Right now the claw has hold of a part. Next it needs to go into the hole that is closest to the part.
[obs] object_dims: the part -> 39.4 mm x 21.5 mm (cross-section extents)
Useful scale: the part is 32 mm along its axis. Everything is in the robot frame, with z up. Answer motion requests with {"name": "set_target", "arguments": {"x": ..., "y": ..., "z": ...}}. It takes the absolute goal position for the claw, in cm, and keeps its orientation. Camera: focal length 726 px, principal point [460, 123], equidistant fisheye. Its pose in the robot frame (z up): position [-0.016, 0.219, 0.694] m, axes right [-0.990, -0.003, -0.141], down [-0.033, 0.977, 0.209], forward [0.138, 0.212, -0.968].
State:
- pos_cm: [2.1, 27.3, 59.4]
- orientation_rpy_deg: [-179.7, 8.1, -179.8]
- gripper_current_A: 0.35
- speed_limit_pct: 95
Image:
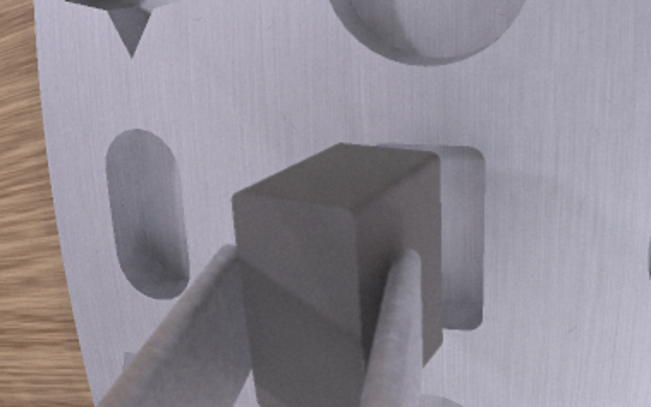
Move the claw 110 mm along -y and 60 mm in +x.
{"name": "set_target", "arguments": {"x": 8.1, "y": 16.3, "z": 59.4}}
